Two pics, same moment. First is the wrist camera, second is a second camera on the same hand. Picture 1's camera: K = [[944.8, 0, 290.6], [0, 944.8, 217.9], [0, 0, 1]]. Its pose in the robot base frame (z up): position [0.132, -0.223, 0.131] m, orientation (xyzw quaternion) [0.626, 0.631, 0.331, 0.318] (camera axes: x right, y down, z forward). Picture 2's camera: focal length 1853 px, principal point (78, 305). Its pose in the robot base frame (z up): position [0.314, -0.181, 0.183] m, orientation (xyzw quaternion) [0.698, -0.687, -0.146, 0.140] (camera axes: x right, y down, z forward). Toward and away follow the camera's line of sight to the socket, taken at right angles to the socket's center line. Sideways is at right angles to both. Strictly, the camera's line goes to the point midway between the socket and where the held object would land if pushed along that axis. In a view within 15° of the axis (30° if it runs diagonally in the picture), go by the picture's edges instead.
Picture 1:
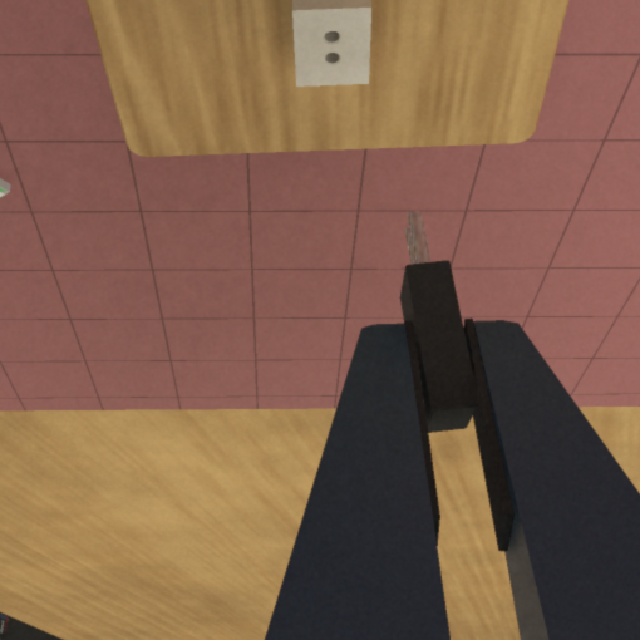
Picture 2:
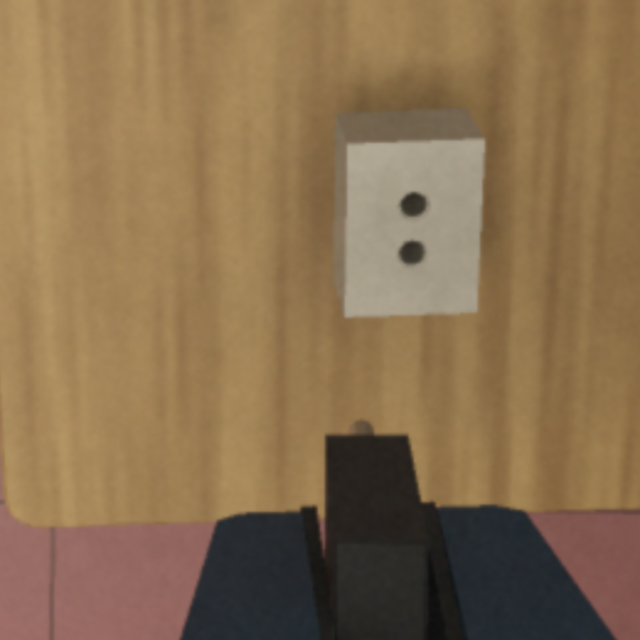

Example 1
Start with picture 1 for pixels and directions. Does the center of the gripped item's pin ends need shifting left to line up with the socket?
Yes
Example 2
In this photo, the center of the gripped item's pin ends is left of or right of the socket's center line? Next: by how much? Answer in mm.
10.5 mm right
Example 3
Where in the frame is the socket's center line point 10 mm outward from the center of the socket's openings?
(334, 91)
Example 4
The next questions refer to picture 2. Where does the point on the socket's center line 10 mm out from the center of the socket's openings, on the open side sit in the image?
(430, 268)
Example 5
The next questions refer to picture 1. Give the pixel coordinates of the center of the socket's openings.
(332, 48)
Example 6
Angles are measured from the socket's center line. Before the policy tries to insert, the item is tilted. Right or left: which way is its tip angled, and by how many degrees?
Left, 4.4 degrees
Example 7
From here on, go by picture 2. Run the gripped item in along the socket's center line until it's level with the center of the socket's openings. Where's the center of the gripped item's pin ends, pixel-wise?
(308, 270)
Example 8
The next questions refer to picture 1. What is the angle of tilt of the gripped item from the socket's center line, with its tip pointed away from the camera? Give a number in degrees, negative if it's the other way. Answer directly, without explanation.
-8.4
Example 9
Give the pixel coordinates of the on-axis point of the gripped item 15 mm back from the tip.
(431, 317)
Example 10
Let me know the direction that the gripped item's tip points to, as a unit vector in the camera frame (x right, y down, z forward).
[-0.11, -0.88, 0.46]
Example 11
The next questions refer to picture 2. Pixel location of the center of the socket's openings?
(413, 229)
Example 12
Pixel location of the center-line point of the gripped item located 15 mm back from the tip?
(369, 534)
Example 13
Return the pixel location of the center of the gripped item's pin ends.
(361, 461)
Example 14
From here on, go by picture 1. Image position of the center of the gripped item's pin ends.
(413, 221)
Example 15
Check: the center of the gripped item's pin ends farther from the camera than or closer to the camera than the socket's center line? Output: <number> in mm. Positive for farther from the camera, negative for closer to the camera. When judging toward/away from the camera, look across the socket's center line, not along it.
-3.2
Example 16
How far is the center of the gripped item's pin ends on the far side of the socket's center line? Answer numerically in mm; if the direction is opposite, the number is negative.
-3.2
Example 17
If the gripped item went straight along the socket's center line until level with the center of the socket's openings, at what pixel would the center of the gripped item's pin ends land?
(392, 29)
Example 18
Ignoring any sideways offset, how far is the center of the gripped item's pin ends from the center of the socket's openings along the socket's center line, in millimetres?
40.1 mm
